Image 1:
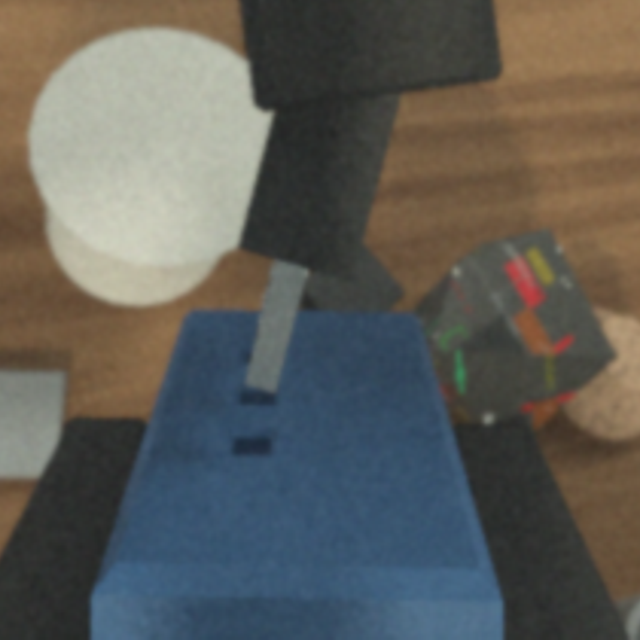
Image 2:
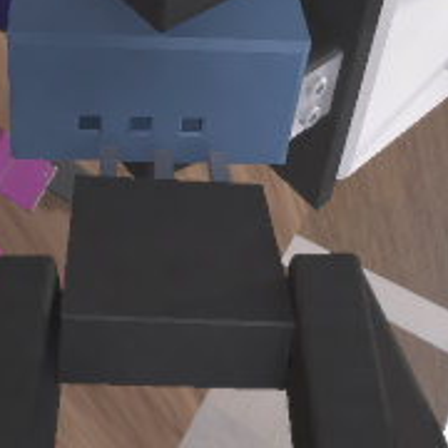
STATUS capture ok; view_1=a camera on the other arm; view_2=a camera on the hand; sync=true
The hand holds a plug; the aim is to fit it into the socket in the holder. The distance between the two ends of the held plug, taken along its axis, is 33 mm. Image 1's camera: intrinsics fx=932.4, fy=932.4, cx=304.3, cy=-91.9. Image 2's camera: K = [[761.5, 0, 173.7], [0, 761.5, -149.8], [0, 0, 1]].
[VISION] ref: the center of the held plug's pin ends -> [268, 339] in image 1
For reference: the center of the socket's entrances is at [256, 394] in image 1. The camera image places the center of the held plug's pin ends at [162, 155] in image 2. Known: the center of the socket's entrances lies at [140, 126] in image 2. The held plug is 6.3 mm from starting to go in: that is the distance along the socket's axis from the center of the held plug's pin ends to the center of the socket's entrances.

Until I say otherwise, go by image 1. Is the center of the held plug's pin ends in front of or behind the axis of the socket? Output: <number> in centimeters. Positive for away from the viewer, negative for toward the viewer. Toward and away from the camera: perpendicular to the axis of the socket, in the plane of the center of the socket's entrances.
-0.3

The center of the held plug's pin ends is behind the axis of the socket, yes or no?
no

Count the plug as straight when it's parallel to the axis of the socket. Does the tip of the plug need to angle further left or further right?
Further right

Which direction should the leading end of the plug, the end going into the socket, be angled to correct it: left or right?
right

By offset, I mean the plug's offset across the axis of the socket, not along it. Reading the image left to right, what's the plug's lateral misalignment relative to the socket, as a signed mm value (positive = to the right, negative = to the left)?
+1 mm

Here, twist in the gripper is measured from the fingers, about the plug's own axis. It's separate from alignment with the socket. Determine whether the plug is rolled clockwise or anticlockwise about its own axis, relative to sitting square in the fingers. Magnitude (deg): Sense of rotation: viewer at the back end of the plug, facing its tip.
clockwise, 6°

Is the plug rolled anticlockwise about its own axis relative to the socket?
no

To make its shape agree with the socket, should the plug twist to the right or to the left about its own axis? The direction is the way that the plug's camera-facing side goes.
right
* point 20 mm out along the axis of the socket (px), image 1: [260, 172]
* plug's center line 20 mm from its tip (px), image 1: [327, 117]
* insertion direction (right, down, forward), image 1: [-0.02, 1.00, -0.03]
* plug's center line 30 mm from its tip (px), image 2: [174, 329]
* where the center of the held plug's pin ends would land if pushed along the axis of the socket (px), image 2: [161, 121]
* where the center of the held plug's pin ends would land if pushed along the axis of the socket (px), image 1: [267, 412]

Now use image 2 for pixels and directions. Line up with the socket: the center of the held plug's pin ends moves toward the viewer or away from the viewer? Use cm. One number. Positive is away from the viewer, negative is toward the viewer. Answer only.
0.1

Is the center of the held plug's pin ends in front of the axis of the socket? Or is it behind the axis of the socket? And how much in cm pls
in front, 0.1 cm
